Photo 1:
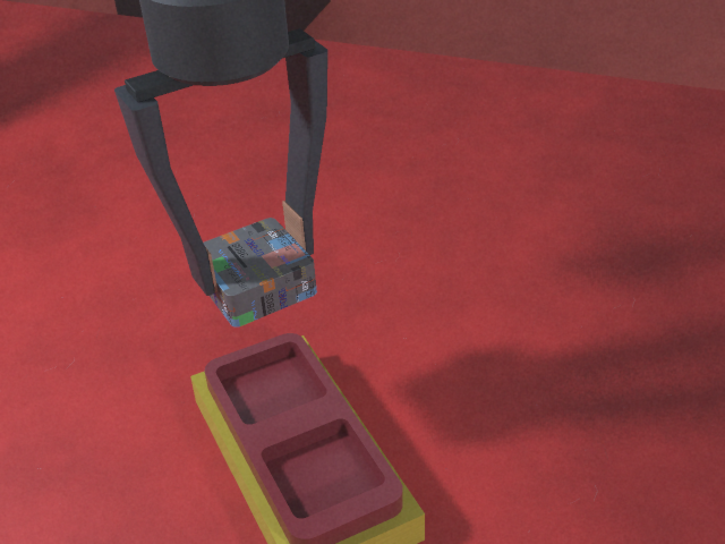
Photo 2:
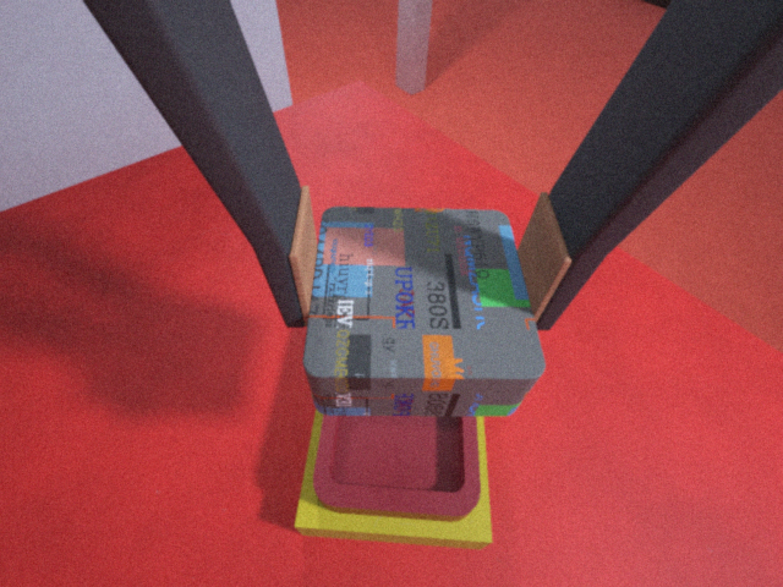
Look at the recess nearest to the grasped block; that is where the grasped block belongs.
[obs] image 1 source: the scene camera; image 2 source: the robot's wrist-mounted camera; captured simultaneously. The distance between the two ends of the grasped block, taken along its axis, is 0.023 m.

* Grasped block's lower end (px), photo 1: (256, 285)
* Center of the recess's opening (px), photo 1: (270, 381)
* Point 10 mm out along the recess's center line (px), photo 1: (269, 370)
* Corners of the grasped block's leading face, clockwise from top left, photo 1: (195, 278), (276, 246), (319, 293), (234, 329)
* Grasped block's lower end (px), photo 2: (412, 328)
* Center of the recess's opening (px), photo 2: (399, 420)
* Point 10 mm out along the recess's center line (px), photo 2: (400, 412)
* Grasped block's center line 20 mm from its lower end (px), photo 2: (419, 287)
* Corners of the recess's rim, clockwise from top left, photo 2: (345, 360), (460, 368), (465, 493), (327, 482)
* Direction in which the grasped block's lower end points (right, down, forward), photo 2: [-0.04, 0.60, 0.80]
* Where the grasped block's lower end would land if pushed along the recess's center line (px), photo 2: (400, 422)
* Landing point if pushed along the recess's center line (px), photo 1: (269, 380)

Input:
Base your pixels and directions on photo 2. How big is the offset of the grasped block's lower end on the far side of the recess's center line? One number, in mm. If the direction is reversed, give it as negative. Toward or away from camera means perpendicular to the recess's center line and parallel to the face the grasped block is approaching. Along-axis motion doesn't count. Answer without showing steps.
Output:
-0.8

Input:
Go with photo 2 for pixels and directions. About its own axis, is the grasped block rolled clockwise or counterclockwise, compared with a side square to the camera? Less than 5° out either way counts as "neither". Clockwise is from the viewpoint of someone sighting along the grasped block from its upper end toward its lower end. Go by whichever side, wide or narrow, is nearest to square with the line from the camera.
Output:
Counterclockwise

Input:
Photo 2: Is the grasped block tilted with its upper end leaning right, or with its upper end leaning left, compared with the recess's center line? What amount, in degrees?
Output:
Right, 0.7°

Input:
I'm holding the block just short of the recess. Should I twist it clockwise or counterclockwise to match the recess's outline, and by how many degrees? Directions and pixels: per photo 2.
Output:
Clockwise, 4.3 degrees.

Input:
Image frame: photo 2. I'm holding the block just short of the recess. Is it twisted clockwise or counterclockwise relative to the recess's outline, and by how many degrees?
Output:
Counterclockwise, 4.3 degrees.

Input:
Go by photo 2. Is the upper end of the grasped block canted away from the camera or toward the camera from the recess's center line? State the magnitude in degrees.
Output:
Toward, 0.4°

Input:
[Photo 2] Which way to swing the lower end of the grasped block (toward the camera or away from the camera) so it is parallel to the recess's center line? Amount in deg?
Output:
Toward, 0.4°
